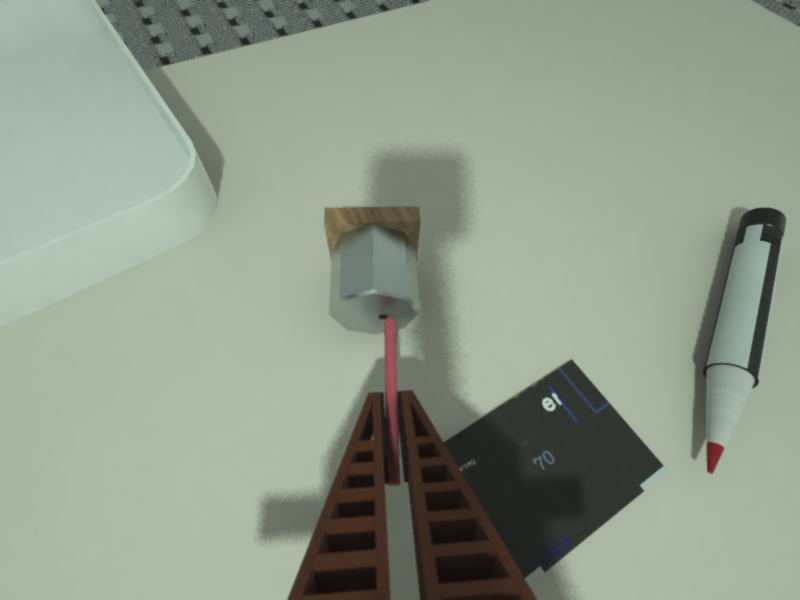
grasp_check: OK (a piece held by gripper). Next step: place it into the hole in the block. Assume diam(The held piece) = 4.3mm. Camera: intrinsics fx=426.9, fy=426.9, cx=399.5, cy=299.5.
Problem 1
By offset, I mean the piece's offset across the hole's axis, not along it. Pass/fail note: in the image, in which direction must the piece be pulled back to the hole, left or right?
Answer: Left
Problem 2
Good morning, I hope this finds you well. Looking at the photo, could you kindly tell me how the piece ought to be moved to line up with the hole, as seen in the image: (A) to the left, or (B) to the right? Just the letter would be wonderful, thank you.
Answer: A
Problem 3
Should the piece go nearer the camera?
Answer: No
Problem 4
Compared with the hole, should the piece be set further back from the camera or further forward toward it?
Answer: Further back
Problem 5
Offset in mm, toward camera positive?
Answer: 5.0 mm
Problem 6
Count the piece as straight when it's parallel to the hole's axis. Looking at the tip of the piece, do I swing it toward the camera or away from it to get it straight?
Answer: Toward
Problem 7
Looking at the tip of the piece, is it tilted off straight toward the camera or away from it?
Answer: Away
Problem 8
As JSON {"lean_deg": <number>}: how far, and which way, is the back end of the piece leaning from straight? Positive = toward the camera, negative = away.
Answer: {"lean_deg": 3.9}
